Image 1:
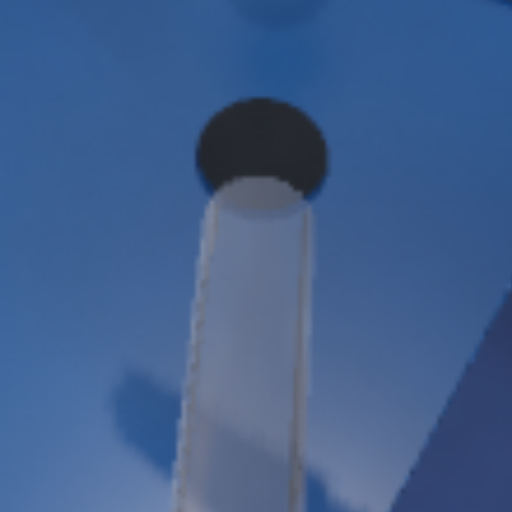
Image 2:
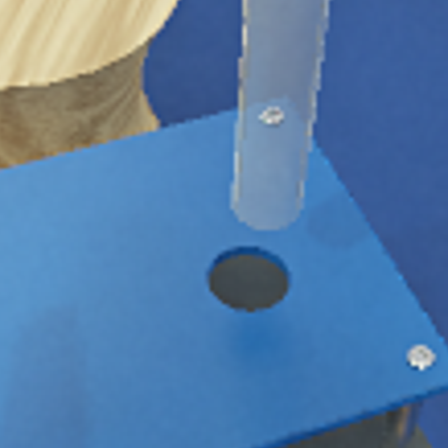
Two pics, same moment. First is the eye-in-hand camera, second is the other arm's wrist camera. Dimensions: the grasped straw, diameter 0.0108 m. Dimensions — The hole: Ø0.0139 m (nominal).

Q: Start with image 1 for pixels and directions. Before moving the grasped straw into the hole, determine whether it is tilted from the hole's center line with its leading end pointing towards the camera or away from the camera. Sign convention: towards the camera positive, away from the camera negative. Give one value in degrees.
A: 1
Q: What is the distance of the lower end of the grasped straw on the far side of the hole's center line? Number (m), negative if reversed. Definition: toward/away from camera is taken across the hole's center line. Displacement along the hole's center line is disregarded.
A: -0.0020
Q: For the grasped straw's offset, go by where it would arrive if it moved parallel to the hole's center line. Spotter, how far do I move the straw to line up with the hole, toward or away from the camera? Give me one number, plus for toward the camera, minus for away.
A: -2.0 mm
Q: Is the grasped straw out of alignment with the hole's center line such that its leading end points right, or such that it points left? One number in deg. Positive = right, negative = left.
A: -1
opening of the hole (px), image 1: (262, 160)
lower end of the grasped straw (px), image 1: (258, 226)
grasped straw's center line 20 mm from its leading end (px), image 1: (250, 340)
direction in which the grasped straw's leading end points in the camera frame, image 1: [0.04, -0.68, 0.73]
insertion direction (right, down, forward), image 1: [0.06, -0.67, 0.74]
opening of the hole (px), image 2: (248, 278)
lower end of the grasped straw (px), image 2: (266, 203)
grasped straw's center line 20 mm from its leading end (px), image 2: (276, 110)
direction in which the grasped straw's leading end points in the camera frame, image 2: [-0.01, 0.62, 0.79]
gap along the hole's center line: 0.0173 m
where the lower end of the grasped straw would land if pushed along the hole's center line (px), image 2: (260, 274)
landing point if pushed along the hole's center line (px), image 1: (268, 143)
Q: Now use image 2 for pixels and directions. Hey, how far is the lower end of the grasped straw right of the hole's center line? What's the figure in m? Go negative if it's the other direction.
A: 0.0018
